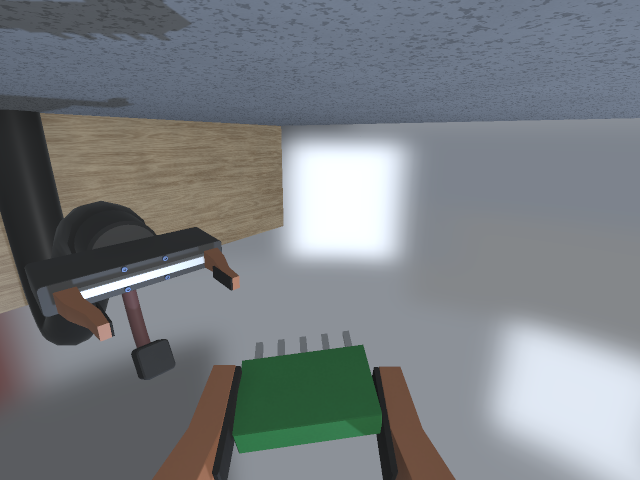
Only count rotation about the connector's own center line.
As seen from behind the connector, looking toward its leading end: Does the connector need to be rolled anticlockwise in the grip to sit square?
No
